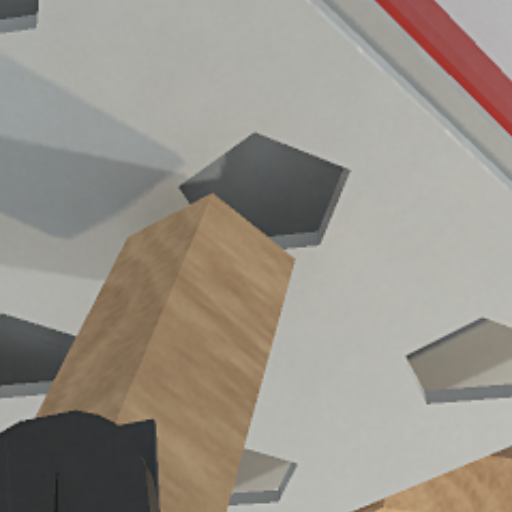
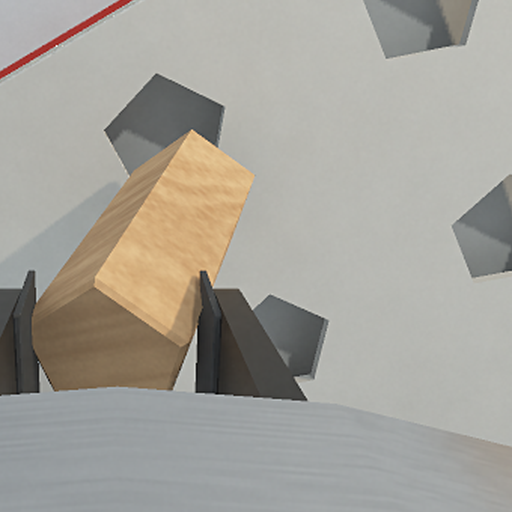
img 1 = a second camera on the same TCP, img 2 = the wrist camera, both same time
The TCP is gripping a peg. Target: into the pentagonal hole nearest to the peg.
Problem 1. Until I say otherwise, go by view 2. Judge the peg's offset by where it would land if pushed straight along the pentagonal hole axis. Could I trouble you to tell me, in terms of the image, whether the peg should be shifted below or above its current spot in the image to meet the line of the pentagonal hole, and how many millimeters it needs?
Above, 10.2 mm
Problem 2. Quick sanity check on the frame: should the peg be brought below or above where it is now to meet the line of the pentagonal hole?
Above
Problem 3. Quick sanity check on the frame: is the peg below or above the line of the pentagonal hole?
Below
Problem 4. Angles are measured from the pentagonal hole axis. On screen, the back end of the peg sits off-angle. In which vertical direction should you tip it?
Up
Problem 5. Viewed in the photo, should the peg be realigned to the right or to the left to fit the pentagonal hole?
Left
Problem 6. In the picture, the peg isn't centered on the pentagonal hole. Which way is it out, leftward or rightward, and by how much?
Rightward, 5.9 mm
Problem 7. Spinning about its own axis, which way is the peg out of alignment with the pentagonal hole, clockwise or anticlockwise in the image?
It's out clockwise.
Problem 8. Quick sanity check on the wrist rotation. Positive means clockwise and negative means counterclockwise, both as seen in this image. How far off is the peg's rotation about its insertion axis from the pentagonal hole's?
7°
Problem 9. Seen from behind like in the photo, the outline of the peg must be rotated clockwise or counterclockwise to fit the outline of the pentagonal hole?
counterclockwise
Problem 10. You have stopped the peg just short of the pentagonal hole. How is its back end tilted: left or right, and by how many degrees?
Left, 19°
